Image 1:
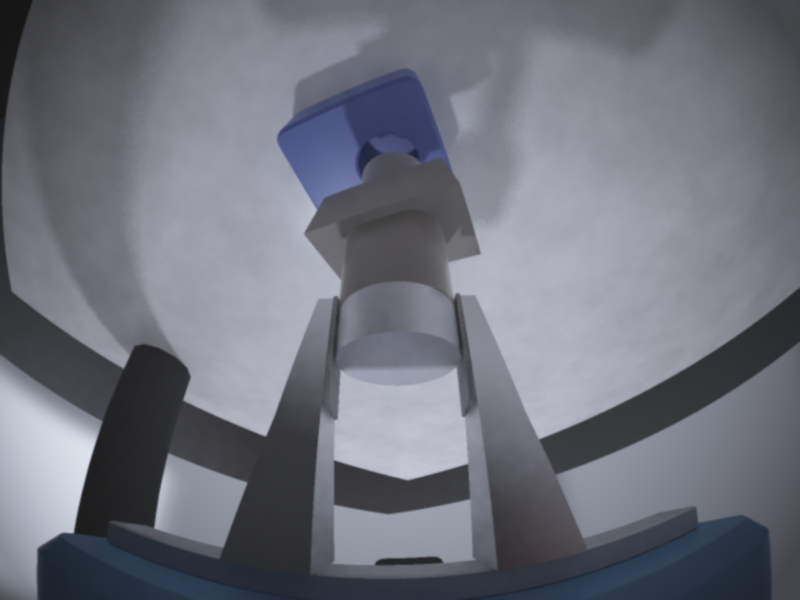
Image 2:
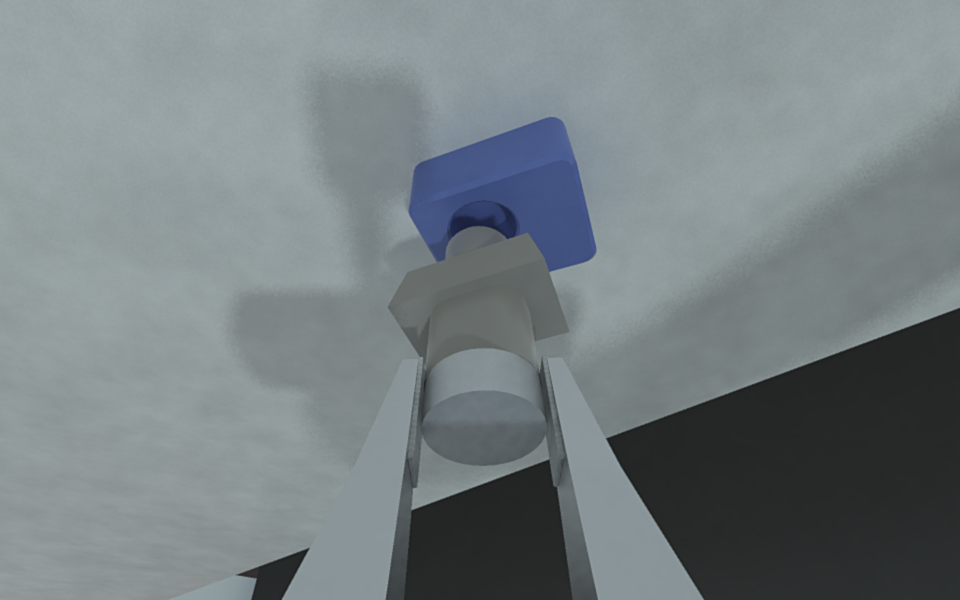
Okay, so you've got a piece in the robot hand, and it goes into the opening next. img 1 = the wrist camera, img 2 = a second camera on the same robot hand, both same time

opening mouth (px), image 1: (388, 163)
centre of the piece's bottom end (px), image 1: (394, 177)
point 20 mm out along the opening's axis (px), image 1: (388, 185)
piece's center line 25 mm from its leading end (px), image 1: (395, 220)
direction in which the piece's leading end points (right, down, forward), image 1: [-0.02, -0.81, 0.59]
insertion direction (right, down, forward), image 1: [-0.02, -0.71, 0.70]
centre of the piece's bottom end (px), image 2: (478, 253)
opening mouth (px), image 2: (483, 231)
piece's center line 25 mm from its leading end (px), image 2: (480, 297)
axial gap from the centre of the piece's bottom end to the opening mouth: 12.9 mm
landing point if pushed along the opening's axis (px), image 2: (477, 230)
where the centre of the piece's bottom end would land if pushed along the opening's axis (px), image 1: (394, 163)

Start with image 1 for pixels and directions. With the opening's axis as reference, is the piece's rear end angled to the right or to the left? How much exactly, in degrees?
right, 1°

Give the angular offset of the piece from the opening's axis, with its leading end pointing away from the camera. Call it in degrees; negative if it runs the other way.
-9

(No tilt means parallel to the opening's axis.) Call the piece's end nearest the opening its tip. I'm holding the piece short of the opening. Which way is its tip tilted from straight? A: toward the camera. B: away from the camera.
A

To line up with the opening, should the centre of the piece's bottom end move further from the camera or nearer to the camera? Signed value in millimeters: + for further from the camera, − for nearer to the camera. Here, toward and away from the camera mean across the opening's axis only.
-0.1

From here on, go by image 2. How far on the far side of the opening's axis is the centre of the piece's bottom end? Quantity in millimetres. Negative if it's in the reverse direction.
-0.2
